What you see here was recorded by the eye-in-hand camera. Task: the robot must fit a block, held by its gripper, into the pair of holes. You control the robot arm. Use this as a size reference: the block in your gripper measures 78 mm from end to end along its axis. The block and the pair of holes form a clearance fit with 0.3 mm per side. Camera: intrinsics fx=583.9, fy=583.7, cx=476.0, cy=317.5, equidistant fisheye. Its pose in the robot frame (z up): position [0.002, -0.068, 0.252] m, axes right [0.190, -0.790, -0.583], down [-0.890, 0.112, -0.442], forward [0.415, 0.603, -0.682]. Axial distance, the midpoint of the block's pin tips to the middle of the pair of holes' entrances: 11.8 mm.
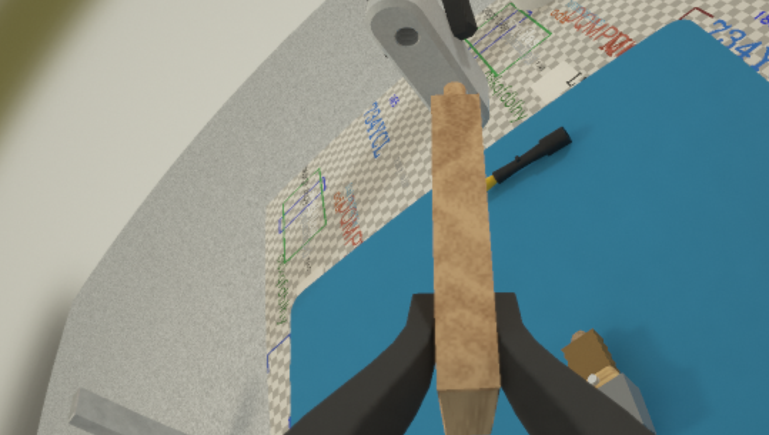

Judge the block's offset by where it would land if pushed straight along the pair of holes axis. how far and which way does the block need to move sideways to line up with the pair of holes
6.2 mm left
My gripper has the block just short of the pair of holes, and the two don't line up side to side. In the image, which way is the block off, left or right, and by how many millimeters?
Right, 6.2 mm
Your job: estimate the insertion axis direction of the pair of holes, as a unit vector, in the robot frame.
[0.98, 0.18, 0.11]
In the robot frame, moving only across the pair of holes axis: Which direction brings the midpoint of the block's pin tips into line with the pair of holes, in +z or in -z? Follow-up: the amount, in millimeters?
+z, 10.0 mm
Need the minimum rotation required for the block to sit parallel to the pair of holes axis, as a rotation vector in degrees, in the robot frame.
[-1, 4, 1]
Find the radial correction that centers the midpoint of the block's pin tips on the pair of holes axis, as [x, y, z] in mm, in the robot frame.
[-1.0, -0.4, 10.0]
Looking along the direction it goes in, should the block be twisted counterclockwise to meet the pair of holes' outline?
Yes.
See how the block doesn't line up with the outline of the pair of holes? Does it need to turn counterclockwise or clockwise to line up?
counterclockwise
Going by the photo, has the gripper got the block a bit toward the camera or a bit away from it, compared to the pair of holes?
A bit away from the camera, 8.0 mm.
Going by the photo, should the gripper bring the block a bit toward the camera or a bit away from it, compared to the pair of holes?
A bit toward the camera, 8.0 mm.
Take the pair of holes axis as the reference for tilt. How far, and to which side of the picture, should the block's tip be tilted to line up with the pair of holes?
2° to the right
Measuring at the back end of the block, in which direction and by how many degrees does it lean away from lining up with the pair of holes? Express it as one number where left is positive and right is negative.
-2°
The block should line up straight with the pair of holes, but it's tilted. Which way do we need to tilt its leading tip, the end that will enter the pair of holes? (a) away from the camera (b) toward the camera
a
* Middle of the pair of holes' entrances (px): (432, 72)
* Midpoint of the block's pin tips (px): (455, 123)
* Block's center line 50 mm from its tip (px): (462, 294)
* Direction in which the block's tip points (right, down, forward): [-0.05, -0.92, 0.38]
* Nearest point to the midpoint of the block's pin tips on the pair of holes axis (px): (431, 101)
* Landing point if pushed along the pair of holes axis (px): (455, 94)
